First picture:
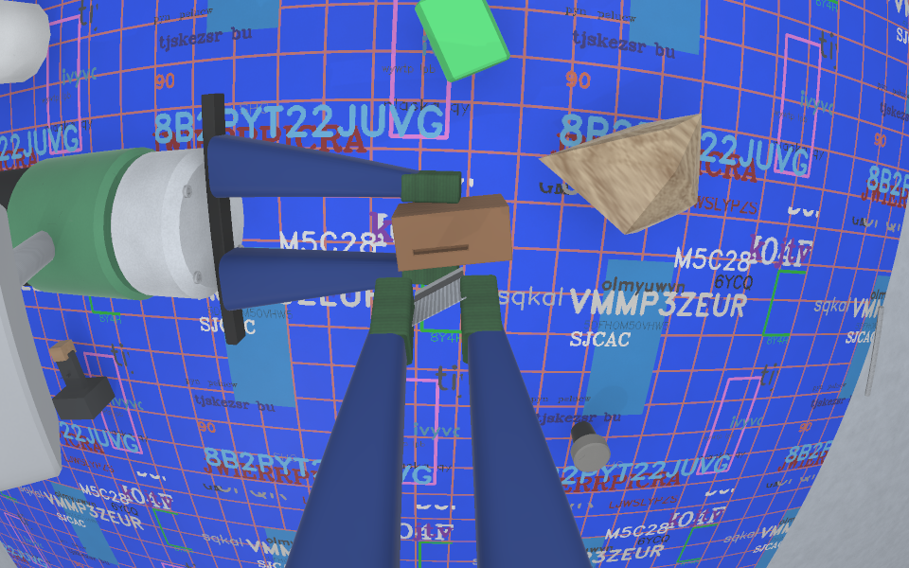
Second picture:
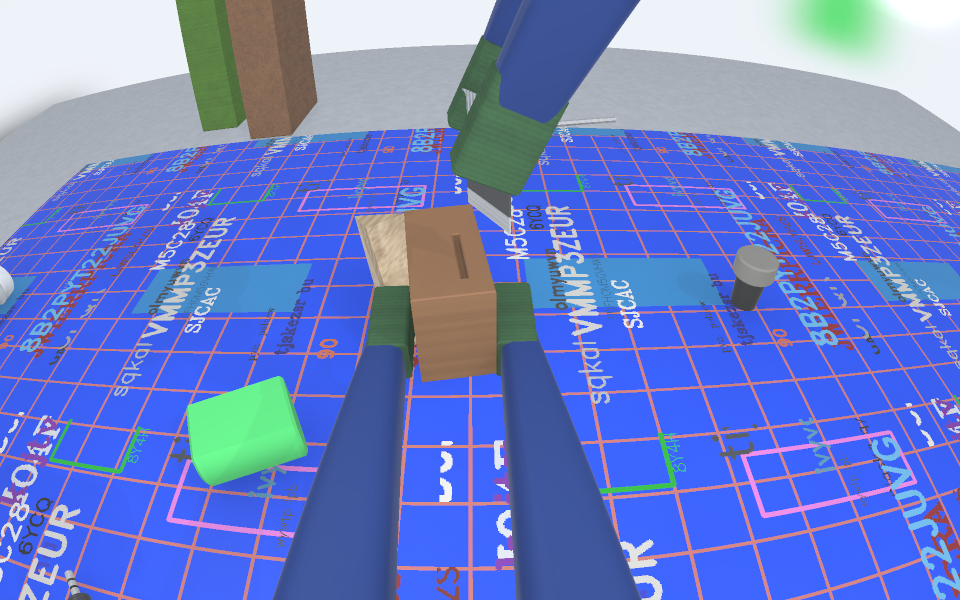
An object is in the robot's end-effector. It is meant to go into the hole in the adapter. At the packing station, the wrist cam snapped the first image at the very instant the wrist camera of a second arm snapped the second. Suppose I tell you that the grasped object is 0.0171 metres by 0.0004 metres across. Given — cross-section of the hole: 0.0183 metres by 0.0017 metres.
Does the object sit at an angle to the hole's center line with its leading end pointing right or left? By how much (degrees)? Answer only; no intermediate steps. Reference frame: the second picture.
right, 1°
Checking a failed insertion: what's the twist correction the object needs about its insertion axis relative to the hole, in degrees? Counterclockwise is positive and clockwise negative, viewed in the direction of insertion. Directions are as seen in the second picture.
-23°
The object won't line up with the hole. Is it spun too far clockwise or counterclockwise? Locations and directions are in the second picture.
It's spun 23° too far counterclockwise.
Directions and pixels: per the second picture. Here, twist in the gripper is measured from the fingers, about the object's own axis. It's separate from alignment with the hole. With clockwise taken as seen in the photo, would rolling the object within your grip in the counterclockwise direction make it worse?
Yes
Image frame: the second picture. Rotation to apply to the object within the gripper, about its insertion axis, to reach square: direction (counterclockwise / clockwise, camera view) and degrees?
clockwise, 28°
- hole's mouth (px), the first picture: [440, 250]
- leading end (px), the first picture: [438, 279]
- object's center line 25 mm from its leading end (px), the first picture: [437, 308]
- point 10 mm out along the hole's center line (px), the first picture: [440, 258]
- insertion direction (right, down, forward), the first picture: [-0.02, -0.33, 0.94]
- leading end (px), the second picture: [488, 216]
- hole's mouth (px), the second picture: [459, 254]
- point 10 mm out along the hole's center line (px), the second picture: [458, 218]
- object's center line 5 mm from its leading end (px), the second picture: [487, 197]
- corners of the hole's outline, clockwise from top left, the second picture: [452, 234], [458, 233], [468, 277], [461, 278]
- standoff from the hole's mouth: 10.4 mm
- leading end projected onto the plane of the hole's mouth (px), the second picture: [489, 254]
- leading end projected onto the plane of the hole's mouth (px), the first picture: [439, 269]
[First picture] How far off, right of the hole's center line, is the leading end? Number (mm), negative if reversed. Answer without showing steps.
-0.2
